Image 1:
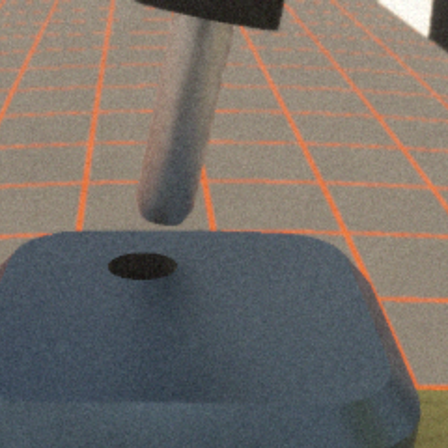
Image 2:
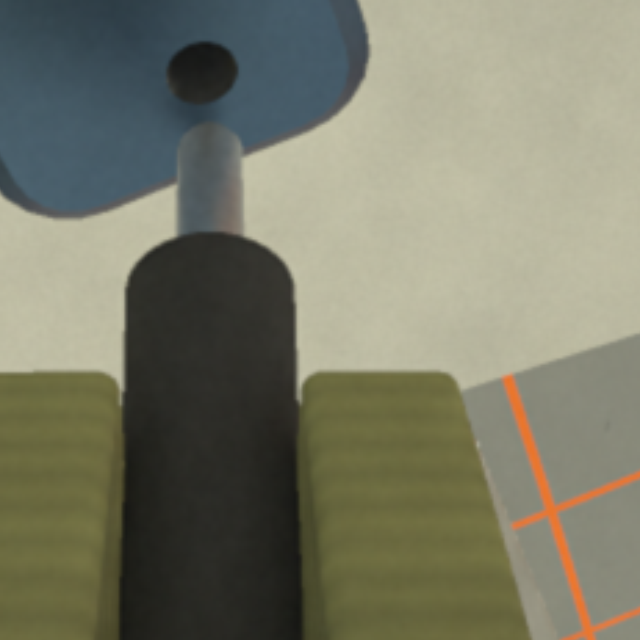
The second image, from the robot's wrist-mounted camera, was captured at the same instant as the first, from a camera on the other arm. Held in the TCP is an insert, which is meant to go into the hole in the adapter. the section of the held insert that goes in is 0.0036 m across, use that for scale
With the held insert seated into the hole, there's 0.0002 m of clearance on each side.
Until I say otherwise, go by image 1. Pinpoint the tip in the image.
(161, 218)
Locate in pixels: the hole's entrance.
(142, 265)
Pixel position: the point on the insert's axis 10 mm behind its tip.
(195, 59)
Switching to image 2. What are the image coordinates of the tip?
(209, 139)
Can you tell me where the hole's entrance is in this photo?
(202, 73)
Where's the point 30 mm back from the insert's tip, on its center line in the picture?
(211, 591)
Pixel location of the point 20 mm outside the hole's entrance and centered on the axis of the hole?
(277, 287)
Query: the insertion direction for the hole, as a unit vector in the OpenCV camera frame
[-0.17, -0.74, 0.65]
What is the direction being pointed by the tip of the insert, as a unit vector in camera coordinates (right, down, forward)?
[-0.01, -0.81, 0.59]
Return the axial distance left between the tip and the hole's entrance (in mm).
1.8 mm
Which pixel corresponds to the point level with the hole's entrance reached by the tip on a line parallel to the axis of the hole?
(204, 123)
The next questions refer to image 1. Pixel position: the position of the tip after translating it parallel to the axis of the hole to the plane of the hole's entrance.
(161, 245)
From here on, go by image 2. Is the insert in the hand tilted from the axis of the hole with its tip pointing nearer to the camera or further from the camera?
nearer
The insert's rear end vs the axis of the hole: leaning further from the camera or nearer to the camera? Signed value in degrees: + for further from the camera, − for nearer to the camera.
3
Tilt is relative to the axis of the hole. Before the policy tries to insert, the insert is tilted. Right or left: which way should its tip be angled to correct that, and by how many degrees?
Left, 11 degrees
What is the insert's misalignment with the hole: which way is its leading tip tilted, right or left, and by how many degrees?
Right, 11 degrees
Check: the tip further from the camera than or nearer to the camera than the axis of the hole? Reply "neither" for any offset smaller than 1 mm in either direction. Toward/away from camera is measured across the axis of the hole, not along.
further
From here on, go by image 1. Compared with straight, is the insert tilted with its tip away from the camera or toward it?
It's tilted with its tip toward the camera.
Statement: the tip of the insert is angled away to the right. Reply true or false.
false
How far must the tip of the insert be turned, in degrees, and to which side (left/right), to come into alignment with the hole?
11 degrees, right
